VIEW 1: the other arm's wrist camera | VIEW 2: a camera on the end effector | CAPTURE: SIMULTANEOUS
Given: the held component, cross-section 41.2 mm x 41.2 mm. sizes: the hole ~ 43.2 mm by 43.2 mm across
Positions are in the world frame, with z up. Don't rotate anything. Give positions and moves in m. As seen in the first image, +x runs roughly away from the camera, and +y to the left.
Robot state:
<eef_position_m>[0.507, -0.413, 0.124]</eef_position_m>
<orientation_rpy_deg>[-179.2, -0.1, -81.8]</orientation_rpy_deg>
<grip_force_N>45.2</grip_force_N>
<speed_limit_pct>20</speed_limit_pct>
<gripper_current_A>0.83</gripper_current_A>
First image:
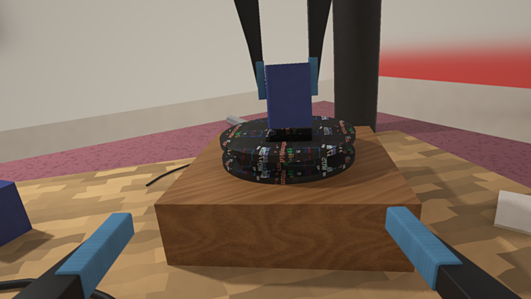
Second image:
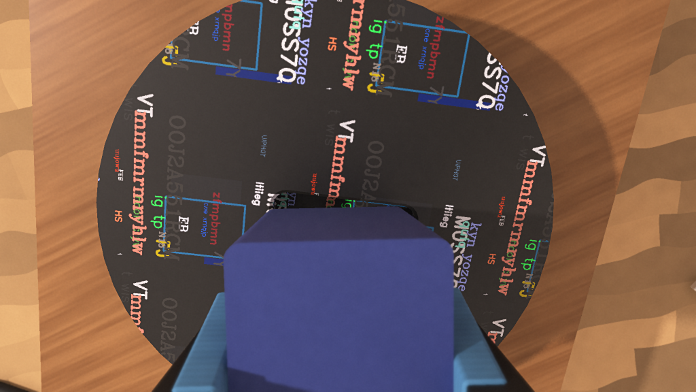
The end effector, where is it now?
[0.507, -0.413, 0.124]

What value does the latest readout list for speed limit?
20%

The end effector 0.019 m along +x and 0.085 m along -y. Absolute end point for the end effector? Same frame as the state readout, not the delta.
[0.526, -0.498, 0.124]
